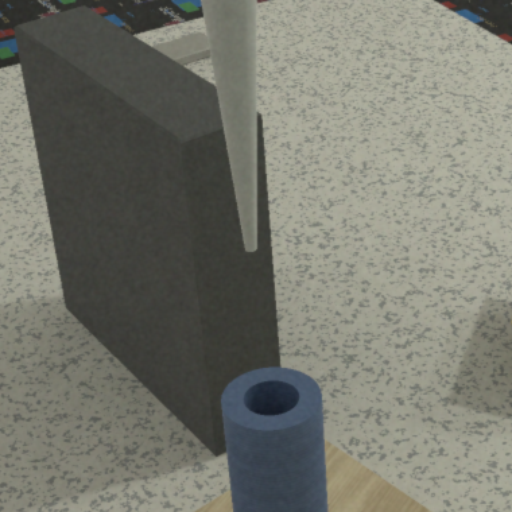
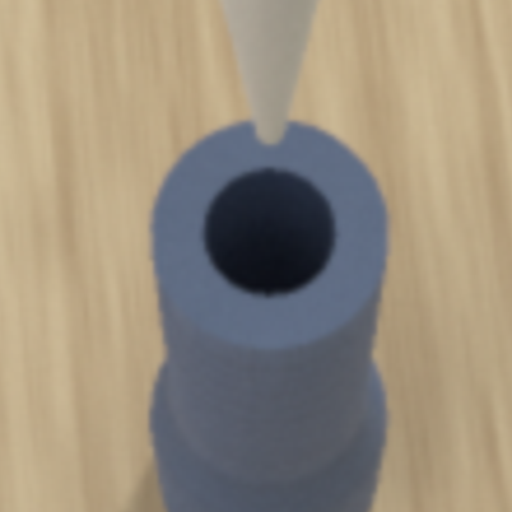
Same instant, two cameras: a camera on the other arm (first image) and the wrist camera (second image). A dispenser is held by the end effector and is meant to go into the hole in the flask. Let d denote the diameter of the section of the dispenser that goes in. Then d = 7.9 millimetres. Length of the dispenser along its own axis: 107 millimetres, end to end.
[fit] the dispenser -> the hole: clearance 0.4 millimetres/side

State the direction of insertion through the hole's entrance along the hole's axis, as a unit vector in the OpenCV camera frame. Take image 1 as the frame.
[0.07, 0.81, 0.58]
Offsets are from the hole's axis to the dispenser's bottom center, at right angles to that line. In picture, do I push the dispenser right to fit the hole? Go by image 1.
Yes
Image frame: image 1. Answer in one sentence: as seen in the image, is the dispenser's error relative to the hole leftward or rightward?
Its error is leftward.
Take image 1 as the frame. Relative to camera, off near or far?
Near
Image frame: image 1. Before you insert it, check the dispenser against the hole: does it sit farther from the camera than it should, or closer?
Closer
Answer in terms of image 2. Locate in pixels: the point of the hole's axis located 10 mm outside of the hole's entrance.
(270, 188)
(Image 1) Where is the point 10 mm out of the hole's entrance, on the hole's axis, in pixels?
(267, 345)
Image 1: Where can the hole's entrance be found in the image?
(271, 397)
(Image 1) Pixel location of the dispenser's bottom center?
(250, 249)
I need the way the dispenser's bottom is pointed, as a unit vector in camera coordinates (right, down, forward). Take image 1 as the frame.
[0.07, 0.81, 0.58]
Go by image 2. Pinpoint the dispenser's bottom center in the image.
(270, 130)
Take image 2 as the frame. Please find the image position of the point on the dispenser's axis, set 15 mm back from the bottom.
(270, 42)
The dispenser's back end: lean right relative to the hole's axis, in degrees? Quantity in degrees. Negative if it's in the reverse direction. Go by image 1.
0
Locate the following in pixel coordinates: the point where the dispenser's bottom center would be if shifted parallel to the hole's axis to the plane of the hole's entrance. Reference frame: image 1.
(263, 404)
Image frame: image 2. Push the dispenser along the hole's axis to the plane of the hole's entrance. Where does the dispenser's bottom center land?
(269, 260)
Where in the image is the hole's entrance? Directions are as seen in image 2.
(269, 232)
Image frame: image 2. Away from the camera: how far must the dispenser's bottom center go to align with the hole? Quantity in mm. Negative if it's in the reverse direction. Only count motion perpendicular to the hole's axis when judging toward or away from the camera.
1.9
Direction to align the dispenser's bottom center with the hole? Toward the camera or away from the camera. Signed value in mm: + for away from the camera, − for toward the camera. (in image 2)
1.9
